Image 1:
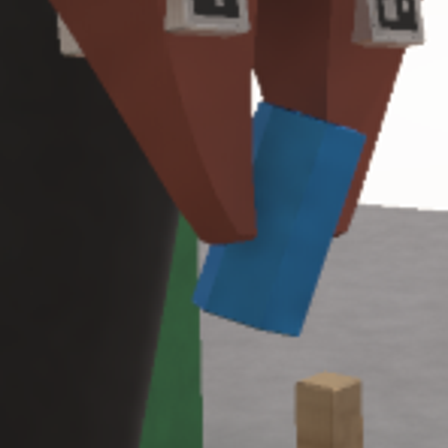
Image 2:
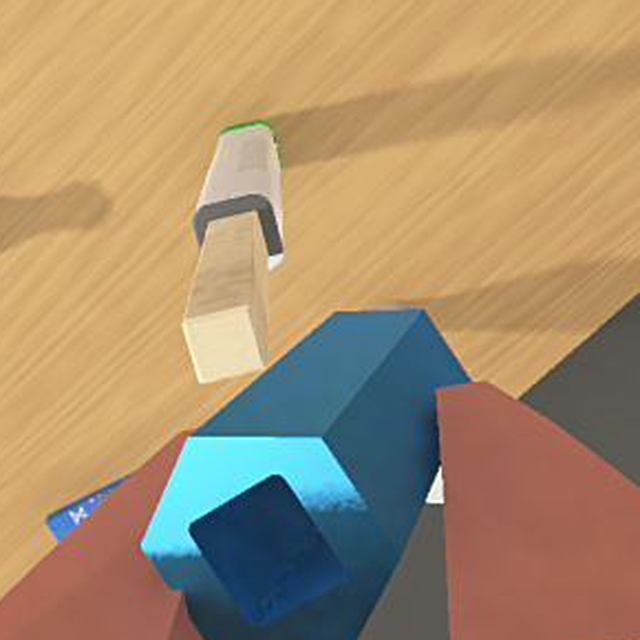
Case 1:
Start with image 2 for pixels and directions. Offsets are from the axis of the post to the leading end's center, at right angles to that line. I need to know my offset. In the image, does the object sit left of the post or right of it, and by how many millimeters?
Right of it, 19.8 mm

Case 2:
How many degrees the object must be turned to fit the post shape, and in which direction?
23° clockwise

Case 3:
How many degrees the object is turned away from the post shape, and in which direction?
23° counterclockwise

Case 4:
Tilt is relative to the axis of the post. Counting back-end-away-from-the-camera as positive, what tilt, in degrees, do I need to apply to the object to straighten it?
6 degrees

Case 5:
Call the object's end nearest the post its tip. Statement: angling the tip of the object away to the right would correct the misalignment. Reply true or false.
false

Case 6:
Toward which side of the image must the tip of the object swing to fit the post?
Left
